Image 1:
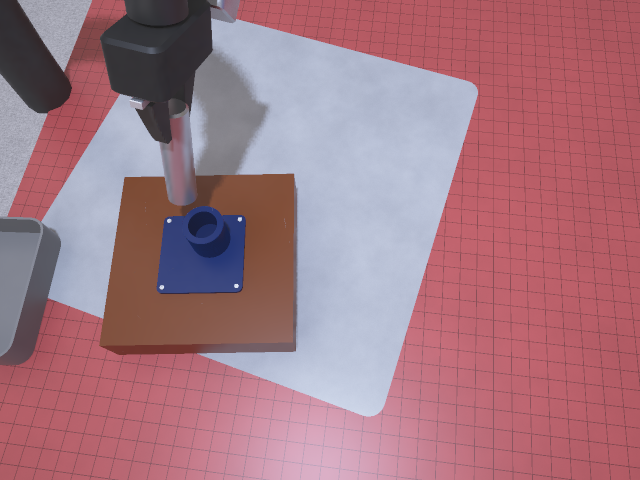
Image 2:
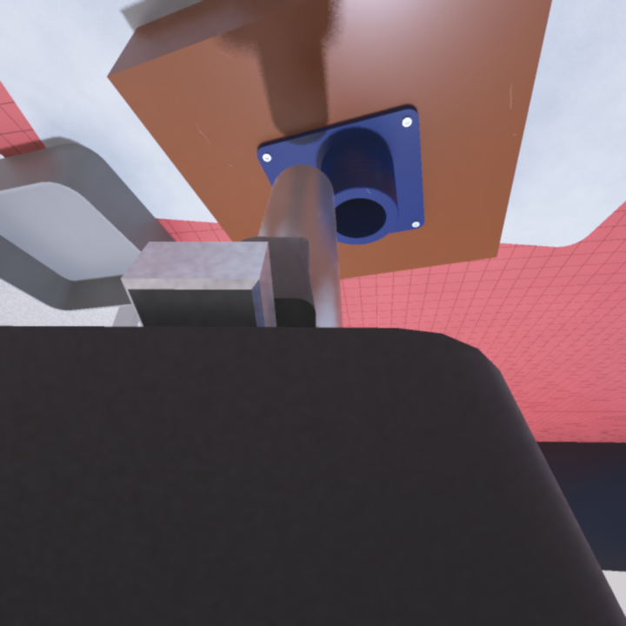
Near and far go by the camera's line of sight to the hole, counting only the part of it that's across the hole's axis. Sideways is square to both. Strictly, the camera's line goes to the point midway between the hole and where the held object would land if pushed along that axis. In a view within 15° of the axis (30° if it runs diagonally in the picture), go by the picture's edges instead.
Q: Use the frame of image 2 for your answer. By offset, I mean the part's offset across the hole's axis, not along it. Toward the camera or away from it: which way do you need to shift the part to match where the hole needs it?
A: Away

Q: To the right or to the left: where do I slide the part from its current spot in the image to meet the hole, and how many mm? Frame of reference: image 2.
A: To the right, 25.6 mm

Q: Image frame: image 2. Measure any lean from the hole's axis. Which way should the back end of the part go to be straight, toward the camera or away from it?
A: Away from the camera, by 20.7°.

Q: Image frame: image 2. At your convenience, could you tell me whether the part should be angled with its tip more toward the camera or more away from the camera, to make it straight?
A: Toward

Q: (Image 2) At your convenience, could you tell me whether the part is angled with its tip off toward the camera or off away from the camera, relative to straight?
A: Away

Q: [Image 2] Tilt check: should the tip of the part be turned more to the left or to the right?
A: right

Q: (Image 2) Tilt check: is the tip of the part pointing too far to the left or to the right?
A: left

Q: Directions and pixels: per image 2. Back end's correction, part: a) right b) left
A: b
